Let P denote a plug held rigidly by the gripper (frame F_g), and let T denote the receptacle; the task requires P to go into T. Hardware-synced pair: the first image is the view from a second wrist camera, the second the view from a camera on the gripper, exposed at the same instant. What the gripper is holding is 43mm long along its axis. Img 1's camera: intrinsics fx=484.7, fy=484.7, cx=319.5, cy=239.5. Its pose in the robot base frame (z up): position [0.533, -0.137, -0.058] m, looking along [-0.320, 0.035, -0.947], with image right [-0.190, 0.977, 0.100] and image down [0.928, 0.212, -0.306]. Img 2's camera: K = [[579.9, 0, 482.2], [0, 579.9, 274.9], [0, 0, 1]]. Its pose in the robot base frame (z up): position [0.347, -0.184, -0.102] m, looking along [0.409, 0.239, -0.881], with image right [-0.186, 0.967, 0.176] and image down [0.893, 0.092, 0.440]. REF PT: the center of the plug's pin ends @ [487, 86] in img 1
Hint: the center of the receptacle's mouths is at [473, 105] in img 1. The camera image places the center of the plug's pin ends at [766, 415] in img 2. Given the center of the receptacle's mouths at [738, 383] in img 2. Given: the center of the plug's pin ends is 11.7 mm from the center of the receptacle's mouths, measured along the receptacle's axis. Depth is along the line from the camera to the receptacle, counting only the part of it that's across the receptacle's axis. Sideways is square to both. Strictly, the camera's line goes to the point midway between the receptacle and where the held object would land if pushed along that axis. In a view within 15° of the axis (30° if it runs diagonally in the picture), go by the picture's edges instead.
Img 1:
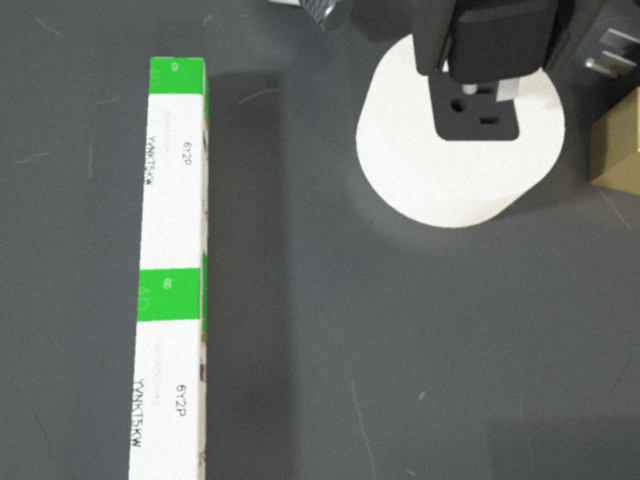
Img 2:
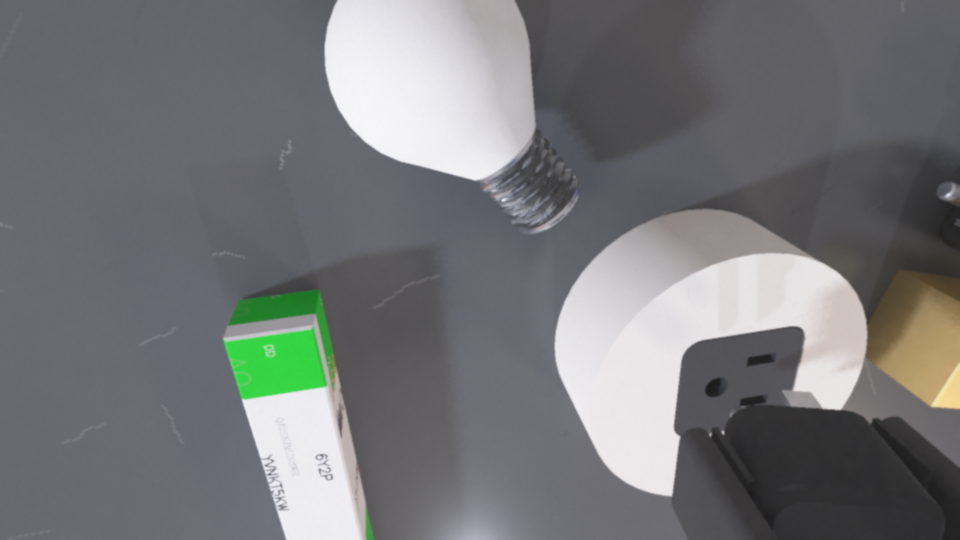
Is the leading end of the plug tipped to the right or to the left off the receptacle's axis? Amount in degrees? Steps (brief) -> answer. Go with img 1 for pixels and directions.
Leading end at [487, 86]
30 mm back along its center line: [495, 15]
If it were straight, that would be at [532, 23]
The difference has a component of 34.6 px to the left
At about 3.48 px/mm, that's 34.6 / 3.48 = 9.9 mm
Its back end leans asin(9.9 / 30) = 19° that way, so its leading end points to the right
Answer: 19° right
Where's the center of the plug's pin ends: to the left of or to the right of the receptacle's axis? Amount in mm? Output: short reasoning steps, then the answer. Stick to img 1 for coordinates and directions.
Leading end at [487, 86], receptacle at [473, 105]
Gap along the axis ≈ 11.7 mm
Pushed straight in, it lands at [473, 106]
Its miss has a component of 0.6 px to the right
Scale that way ≈ 2.73 px/mm
Offset = 0.6 / 2.73 = 0.2 mm
Answer: 0.2 mm right
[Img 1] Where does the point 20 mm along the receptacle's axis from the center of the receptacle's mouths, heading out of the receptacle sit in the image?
[498, 70]
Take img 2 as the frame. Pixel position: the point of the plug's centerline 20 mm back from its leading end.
[797, 471]
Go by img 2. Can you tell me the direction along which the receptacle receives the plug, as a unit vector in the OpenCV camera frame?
[-0.18, -0.44, 0.88]
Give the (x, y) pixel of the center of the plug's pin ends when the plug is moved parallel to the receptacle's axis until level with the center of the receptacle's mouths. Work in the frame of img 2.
[738, 384]
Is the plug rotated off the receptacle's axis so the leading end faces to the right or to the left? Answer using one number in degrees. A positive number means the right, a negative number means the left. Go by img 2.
9
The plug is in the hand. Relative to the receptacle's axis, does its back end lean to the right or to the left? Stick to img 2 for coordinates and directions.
Left
